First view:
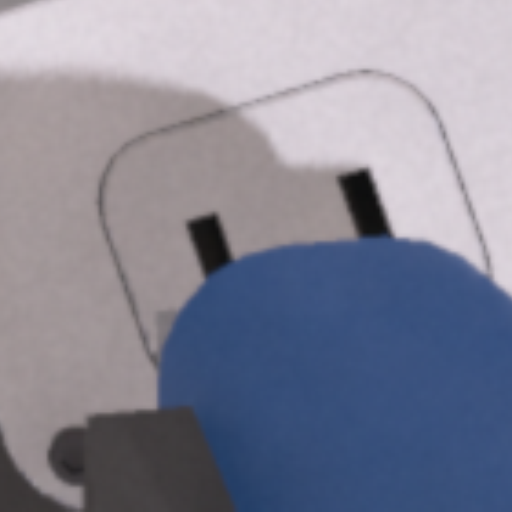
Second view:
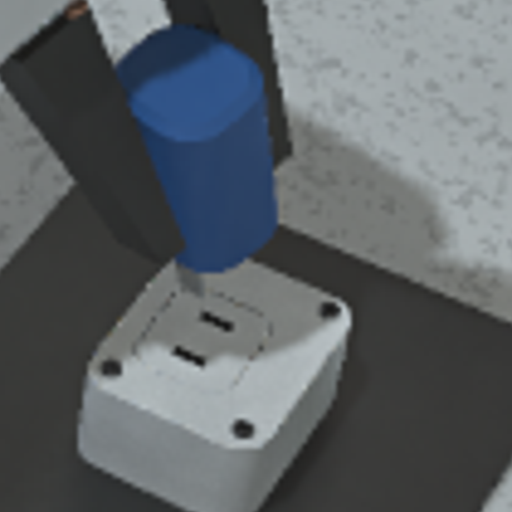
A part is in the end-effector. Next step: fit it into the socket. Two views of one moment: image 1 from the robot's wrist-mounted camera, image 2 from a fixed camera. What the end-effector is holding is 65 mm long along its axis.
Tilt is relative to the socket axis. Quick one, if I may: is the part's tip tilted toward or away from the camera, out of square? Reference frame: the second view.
Away
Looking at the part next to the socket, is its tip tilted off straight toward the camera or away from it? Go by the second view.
Its tip is tilted off away from the camera.
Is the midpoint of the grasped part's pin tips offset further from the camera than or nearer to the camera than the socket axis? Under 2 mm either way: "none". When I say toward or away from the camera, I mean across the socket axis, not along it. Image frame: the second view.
Further
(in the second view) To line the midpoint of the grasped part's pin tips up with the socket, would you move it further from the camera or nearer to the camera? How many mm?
Nearer, 5 mm
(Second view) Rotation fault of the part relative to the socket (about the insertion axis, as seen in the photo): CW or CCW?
CW
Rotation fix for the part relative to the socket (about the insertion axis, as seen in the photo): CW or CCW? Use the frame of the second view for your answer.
CCW
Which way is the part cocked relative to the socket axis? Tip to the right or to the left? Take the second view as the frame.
Right
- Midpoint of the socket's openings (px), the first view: (292, 239)
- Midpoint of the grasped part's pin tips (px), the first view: (250, 343)
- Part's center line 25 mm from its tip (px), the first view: (371, 489)
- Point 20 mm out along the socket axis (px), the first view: (298, 323)
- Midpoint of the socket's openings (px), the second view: (202, 339)
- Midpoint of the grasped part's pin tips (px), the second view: (213, 270)
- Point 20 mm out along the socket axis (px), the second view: (215, 271)
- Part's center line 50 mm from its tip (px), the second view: (191, 123)
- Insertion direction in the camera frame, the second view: [-0.02, 0.73, 0.68]
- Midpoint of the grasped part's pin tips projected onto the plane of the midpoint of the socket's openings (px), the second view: (203, 324)
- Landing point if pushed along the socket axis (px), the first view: (249, 275)
